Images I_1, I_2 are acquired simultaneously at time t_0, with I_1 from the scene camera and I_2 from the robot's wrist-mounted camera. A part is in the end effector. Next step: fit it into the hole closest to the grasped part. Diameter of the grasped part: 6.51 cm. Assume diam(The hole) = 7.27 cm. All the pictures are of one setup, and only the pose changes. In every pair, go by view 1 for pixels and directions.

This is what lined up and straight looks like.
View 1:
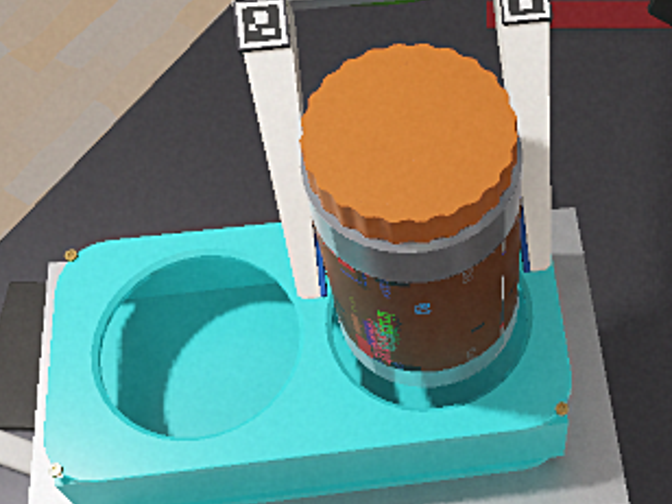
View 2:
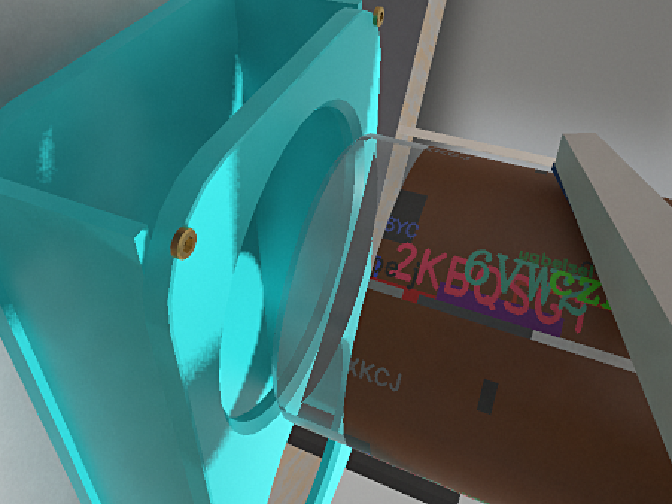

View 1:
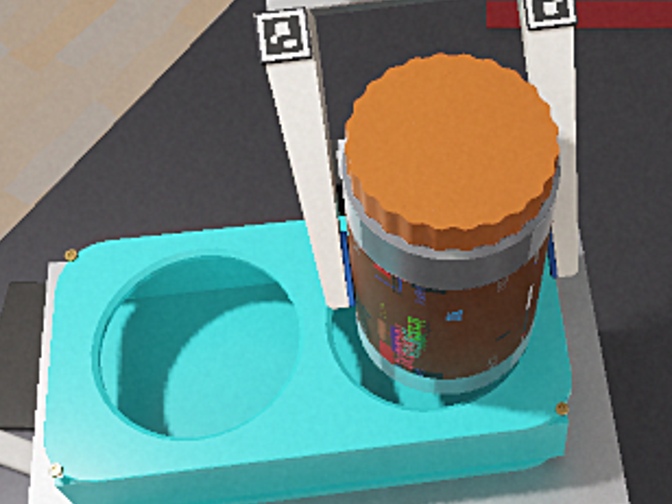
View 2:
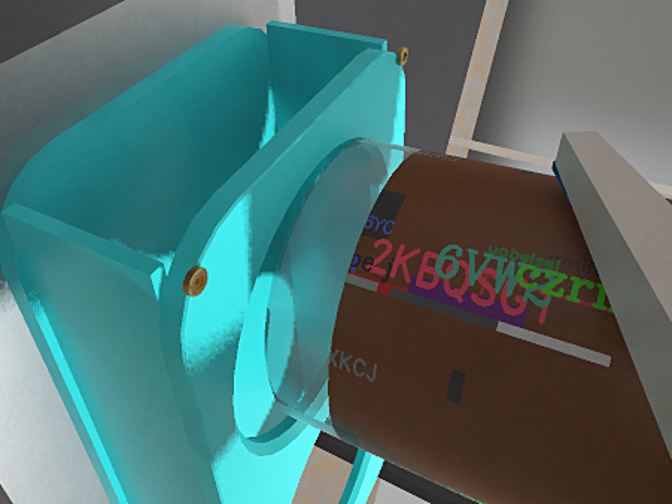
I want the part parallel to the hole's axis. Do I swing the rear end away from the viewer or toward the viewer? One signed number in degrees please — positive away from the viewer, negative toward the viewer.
0
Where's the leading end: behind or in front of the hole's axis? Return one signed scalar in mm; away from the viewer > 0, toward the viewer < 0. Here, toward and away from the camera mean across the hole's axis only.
-1.7
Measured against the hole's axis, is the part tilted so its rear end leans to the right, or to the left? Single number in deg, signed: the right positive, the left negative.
3

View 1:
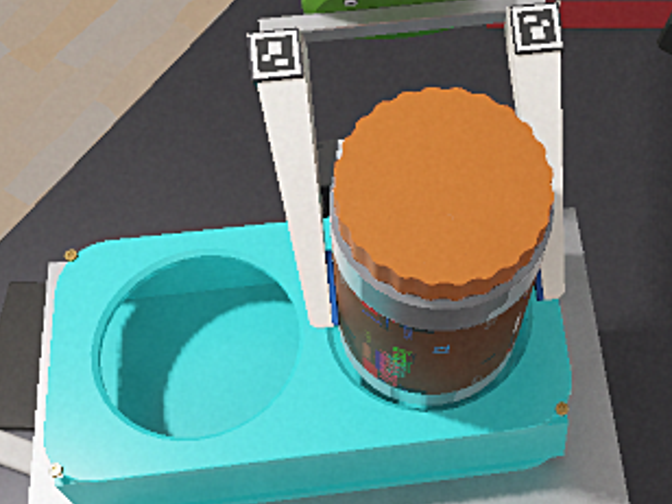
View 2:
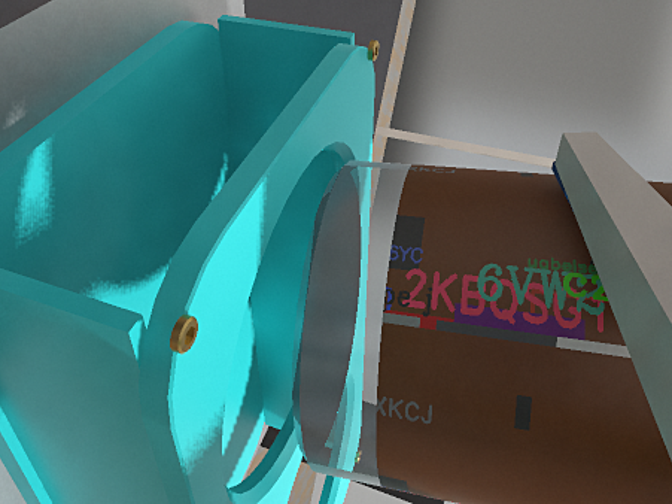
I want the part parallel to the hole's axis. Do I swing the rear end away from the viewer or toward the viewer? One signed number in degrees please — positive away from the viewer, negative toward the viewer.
6
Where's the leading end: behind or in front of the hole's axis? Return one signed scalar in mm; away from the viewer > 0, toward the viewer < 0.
-4.5
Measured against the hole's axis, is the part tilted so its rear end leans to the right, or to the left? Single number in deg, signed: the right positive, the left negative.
4

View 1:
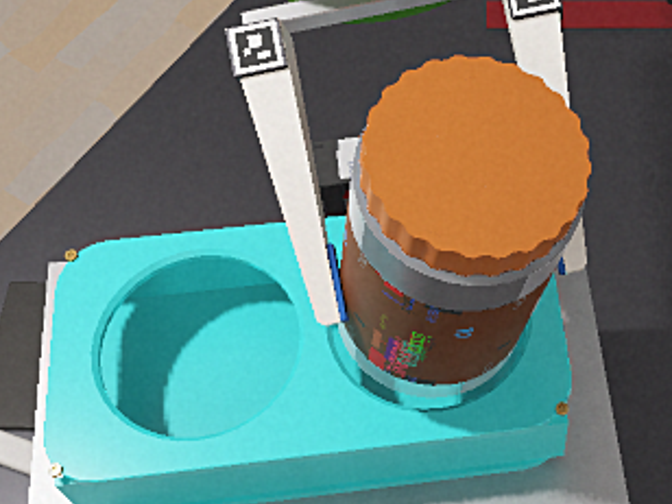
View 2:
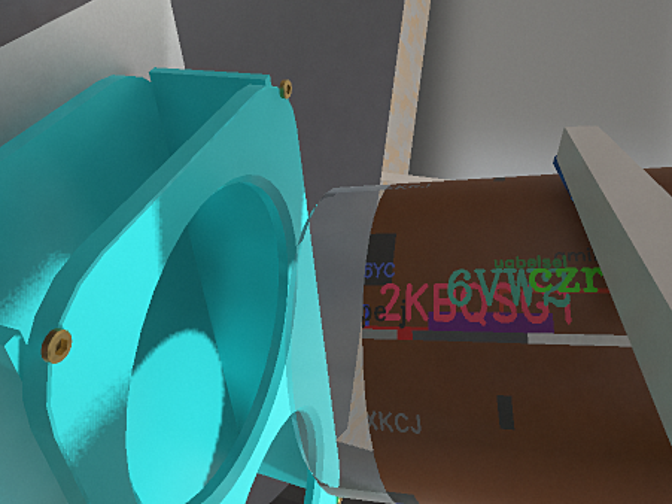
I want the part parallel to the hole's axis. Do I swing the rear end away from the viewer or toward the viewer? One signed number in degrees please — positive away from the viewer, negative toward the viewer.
5
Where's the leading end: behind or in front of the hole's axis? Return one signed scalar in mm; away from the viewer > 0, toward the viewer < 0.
-9.3
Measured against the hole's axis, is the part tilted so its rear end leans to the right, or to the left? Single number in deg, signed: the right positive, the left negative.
9

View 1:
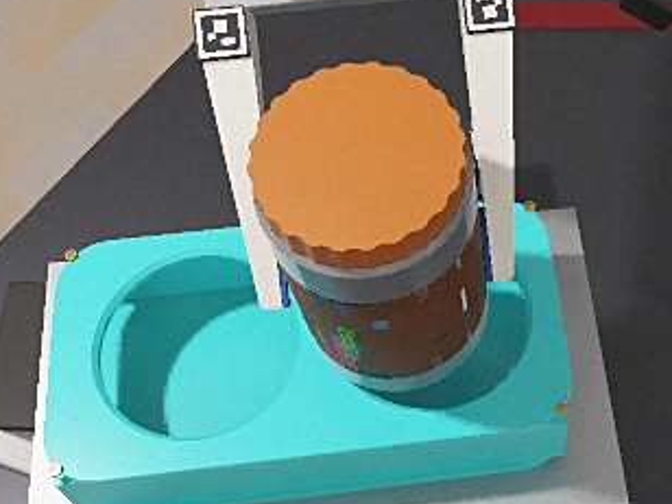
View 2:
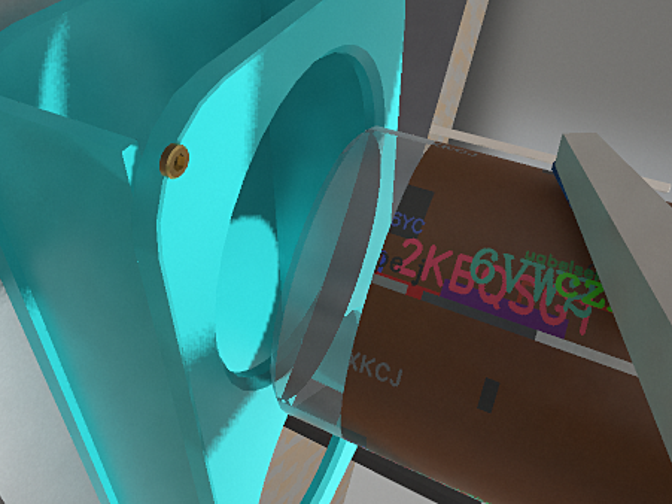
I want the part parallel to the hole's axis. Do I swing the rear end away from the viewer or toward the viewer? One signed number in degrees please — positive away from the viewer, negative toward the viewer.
3
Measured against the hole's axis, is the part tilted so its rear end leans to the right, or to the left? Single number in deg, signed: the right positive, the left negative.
-2

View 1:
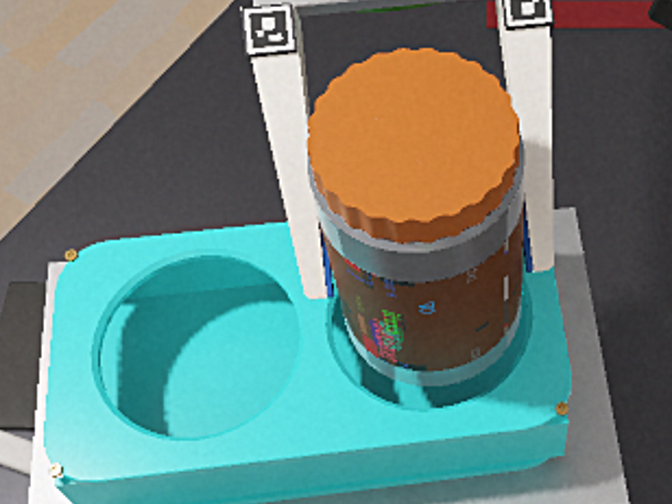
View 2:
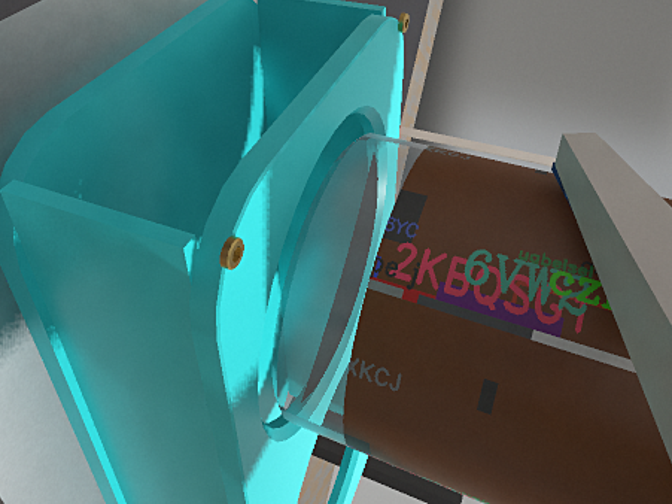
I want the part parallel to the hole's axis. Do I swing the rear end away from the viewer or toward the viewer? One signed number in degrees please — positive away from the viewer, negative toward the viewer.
0
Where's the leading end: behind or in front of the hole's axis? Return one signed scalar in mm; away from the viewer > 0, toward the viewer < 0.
2.4
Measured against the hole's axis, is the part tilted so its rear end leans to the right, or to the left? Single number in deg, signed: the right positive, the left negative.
0
